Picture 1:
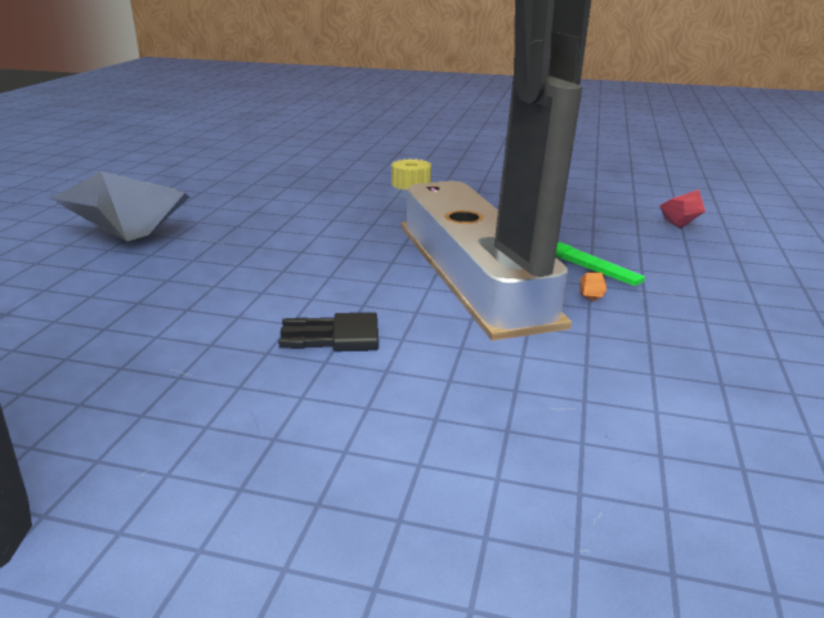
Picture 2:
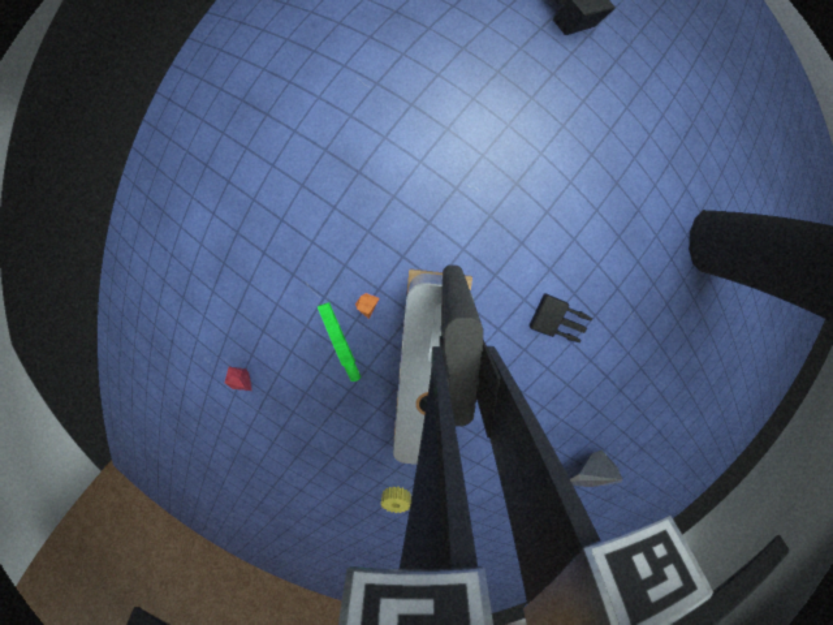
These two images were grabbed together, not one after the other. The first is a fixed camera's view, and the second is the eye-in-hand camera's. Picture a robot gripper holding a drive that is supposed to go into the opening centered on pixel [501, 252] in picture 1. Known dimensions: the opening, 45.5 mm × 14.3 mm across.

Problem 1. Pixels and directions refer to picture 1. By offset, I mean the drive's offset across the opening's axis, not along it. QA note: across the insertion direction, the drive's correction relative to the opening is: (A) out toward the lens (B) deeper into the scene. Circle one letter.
B
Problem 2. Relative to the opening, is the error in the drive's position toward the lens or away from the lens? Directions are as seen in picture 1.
Toward the lens
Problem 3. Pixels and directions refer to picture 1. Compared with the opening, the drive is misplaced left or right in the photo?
Right
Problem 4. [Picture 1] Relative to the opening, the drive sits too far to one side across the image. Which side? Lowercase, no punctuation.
right
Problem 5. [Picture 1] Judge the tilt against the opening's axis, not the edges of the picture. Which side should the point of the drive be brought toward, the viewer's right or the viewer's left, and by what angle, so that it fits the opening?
The viewer's right, 2°
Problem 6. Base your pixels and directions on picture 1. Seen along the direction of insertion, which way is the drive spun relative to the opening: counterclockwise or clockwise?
It's spun counterclockwise.
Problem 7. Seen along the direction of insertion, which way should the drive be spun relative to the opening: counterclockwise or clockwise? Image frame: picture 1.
It should be spun clockwise.
